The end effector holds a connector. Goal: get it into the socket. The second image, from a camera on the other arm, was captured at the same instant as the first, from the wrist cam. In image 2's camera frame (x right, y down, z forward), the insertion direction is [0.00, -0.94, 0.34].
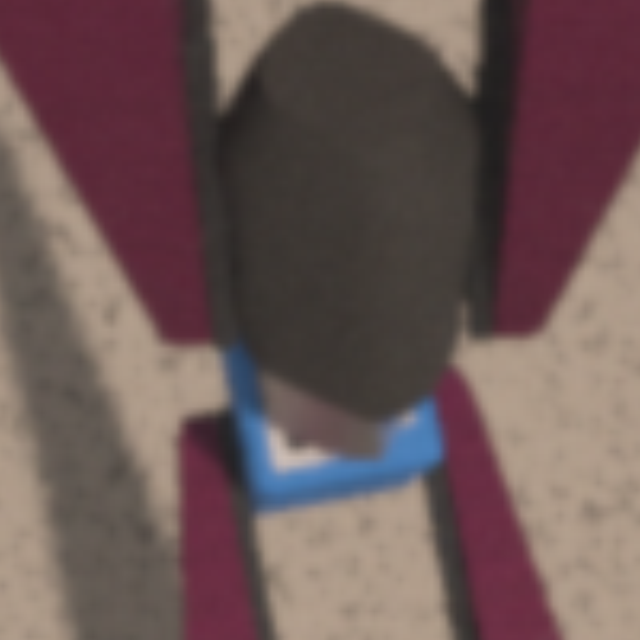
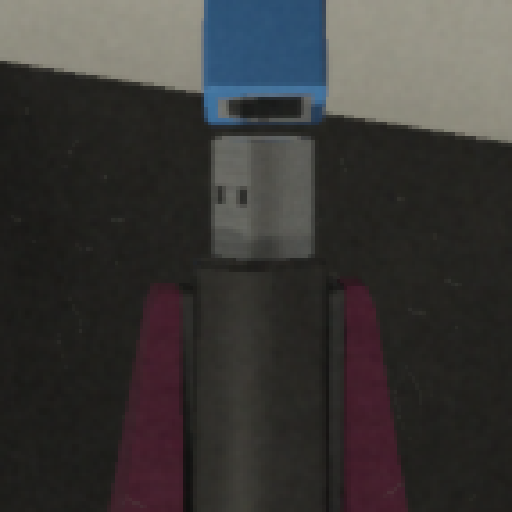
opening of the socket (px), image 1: [332, 379]
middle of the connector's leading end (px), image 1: [349, 402]
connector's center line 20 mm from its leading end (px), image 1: [350, 273]
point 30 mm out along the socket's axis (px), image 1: [357, 322]
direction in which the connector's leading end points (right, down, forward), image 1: [0.01, 0.42, 0.91]
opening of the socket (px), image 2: [265, 107]
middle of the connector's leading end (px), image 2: [259, 137]
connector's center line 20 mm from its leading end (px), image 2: [260, 339]
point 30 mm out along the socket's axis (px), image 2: [268, 410]
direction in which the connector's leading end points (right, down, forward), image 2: [0.00, -1.00, 0.06]
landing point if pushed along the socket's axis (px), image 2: [259, 102]
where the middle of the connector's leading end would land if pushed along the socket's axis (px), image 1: [346, 407]

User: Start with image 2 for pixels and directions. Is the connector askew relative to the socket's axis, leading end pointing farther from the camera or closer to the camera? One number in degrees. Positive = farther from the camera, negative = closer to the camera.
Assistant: -16

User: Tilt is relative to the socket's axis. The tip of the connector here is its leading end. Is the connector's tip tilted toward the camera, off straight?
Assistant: Yes.

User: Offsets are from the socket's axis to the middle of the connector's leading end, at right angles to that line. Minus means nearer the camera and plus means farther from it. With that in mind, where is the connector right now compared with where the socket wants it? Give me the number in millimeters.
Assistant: -2.0 mm

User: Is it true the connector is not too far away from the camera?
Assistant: Yes

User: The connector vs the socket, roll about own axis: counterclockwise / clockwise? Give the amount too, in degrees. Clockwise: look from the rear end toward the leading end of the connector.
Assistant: 39° clockwise

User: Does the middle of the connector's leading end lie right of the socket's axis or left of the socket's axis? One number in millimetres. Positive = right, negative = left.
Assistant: -0.6

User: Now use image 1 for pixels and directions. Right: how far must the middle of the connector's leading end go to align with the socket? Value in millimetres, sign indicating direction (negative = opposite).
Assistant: -1.0

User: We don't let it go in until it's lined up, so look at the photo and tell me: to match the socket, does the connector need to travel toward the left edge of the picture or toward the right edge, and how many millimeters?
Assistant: Toward the left edge, 1.0 mm
